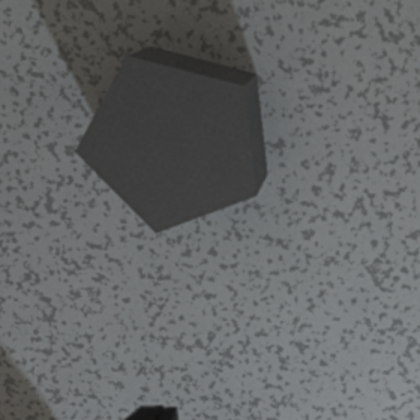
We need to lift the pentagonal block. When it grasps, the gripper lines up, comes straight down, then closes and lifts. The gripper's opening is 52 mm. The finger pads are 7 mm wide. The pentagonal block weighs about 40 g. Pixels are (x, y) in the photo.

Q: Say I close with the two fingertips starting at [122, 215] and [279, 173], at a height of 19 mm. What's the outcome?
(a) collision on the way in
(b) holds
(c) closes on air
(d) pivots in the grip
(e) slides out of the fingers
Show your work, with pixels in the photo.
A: Way in: clear.
The fingers overlap it by 3 mm from their tips.
Width at the pads: 39 mm
Once gripped, the pads press on it about 20° from head-on.
Weight: about 40 g
Center of mass: [182, 137], 18 mm horizontally from the middle of where it's gripped
The pads can hold that.
Answer: b
